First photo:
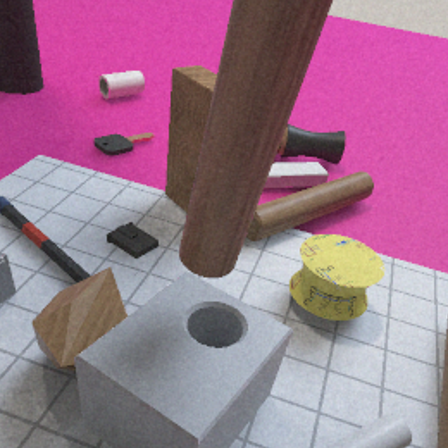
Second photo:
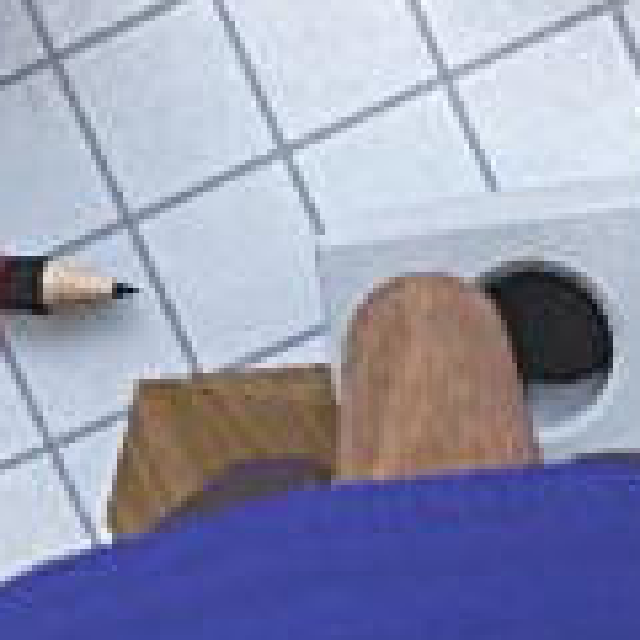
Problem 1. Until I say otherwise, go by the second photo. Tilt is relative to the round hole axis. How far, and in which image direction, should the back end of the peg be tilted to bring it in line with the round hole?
9° to the left

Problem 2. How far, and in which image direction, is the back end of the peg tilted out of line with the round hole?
9° to the right

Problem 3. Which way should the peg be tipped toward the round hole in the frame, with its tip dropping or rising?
dropping

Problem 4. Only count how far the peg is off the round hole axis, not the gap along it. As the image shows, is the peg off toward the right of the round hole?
No

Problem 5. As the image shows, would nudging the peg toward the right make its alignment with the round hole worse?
No

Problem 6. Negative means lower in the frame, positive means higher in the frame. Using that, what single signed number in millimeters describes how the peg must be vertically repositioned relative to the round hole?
-3.0 mm
